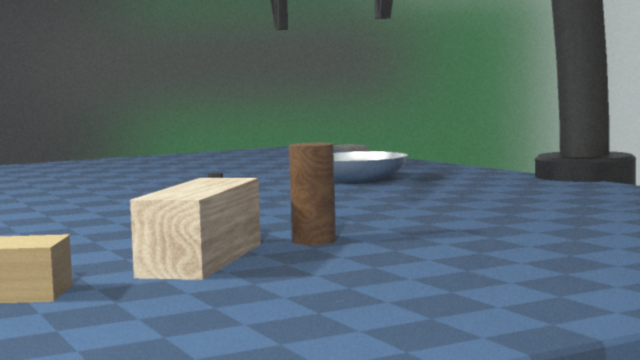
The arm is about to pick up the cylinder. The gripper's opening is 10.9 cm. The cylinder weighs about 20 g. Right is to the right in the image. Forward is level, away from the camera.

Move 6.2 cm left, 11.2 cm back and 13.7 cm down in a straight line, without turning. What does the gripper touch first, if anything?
The block
